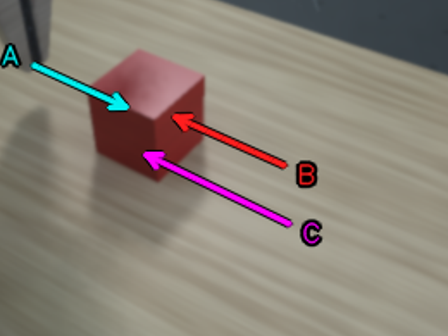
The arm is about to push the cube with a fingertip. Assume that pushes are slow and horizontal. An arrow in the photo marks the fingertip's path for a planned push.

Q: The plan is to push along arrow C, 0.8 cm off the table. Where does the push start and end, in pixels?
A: From (288, 223) to (146, 154)

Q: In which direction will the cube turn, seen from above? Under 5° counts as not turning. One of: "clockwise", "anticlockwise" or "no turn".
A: clockwise
